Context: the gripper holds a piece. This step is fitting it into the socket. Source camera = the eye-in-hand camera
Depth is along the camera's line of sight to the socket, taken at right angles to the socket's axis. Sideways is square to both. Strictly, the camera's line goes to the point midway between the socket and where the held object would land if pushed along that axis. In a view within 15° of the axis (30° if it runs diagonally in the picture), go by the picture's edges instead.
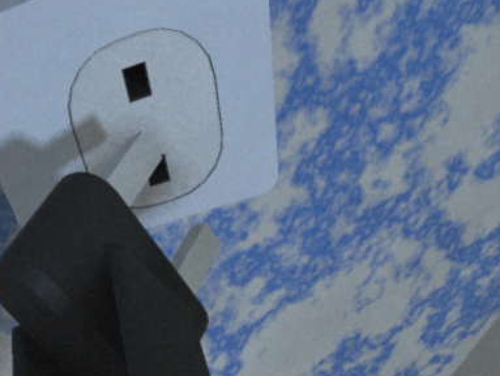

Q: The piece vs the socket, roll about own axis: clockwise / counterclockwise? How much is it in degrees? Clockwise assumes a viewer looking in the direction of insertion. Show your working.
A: Across its leading end, its midline runs from [136, 132] to [215, 245]
Matched to the socket, that would run from [164, 125] to [189, 248]
So it's rolled about 25° counterclockwise
Final answer: Counterclockwise, 25°
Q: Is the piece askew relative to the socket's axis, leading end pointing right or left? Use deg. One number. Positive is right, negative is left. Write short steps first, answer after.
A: Leading end at [178, 192]
30 mm back along its center line: [112, 297]
If it were straight, that would be at [208, 292]
The difference has a component of 93.8 px left
At about 5.94 px/mm, that's 93.8 / 5.94 = 15.8 mm
Its back end leans asin(15.8 / 30) = 32° that way, so its leading end points right
Final answer: 32
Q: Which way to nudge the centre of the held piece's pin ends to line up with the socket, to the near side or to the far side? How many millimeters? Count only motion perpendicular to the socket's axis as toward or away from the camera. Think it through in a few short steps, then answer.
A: Leading end at [178, 192], socket at [147, 129]
Gap along the axis ≈ 29.3 mm
Pushed straight in, it lands at [156, 121]
Its miss has a component of 3.6 px to the near side
Scale that way ≈ 4.1 px/mm
Offset = 3.6 / 4.1 = 0.9 mm
Final answer: Far side, 0.9 mm
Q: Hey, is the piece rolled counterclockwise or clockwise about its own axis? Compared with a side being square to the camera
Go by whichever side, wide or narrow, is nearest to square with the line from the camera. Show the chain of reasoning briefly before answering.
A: Across its leading end, its midline runs from [136, 132] to [215, 245]
Square to the camera, that would run from [117, 153] to [238, 230]
So it's rolled about 28° clockwise
Final answer: Clockwise
